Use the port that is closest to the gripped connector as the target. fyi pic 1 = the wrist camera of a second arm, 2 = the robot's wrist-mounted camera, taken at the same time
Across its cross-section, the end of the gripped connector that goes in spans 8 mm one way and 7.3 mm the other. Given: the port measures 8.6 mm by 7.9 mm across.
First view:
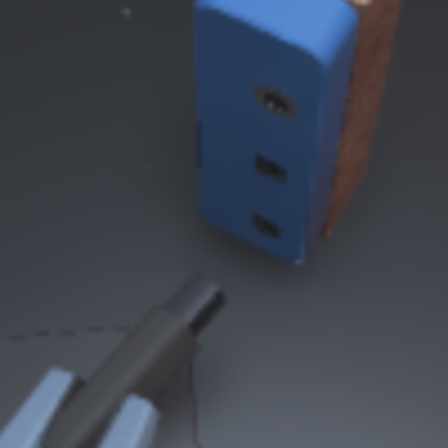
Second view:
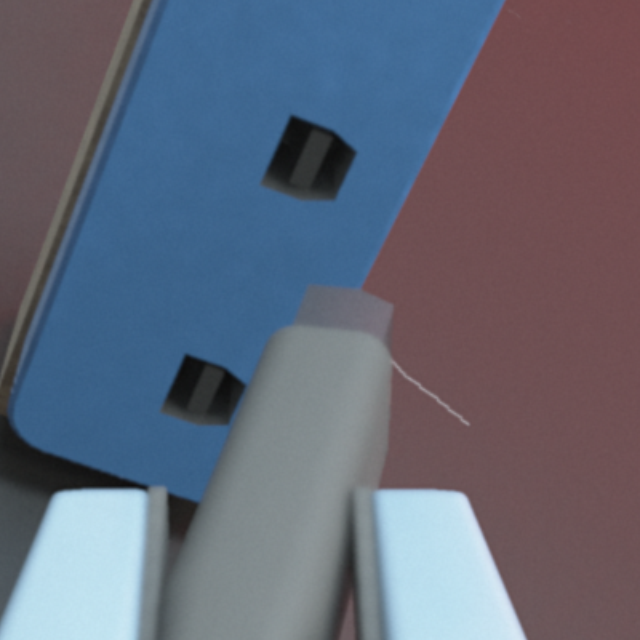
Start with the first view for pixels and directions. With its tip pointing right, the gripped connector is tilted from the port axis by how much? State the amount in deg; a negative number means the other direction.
10
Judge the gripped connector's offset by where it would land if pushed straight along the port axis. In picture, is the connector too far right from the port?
Yes
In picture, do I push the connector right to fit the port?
No
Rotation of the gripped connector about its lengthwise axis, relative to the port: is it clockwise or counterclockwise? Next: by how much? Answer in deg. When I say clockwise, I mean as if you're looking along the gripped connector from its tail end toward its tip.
22° counterclockwise
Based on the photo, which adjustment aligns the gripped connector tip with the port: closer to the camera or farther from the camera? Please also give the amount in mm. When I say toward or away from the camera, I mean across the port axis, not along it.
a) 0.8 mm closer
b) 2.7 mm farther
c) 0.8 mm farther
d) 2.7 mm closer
b
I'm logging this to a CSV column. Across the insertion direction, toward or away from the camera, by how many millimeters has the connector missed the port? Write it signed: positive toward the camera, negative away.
2.7
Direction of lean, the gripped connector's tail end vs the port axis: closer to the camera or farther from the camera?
Farther
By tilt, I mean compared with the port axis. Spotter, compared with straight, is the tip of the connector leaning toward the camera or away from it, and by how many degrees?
Toward the camera, 2°
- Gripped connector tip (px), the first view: (212, 287)
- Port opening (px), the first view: (270, 170)
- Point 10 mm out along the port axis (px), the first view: (250, 203)
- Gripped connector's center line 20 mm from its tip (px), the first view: (154, 352)
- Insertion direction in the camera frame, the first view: [0.49, -0.80, 0.34]
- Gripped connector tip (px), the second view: (350, 329)
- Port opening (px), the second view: (310, 163)
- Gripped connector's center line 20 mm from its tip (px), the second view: (310, 450)
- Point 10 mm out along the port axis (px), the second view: (309, 209)
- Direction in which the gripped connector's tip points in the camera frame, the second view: [0.20, -0.50, 0.84]
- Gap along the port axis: 33.7 mm
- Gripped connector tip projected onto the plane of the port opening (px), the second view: (346, 156)
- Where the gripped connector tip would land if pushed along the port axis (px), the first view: (282, 171)
